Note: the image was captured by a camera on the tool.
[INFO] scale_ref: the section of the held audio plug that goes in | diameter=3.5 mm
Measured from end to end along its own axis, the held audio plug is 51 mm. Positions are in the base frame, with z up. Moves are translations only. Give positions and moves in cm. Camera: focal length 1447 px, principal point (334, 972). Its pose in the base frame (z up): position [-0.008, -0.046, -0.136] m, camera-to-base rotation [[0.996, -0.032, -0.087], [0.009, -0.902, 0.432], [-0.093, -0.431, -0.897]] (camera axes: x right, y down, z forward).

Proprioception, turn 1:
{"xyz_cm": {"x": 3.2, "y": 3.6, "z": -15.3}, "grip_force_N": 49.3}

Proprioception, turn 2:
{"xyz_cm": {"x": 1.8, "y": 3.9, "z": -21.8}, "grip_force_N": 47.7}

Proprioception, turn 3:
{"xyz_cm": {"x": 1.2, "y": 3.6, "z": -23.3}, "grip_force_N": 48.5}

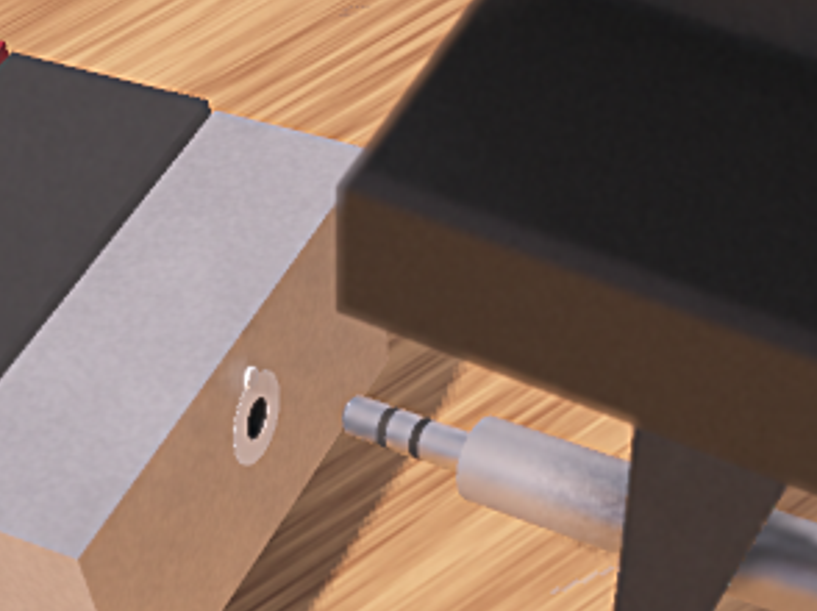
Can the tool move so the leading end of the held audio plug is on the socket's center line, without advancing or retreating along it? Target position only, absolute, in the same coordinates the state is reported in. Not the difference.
{"x": 1.2, "y": 3.6, "z": -23.7}
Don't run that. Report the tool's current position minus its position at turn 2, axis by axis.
{"x": -0.6, "y": -0.3, "z": -1.5}
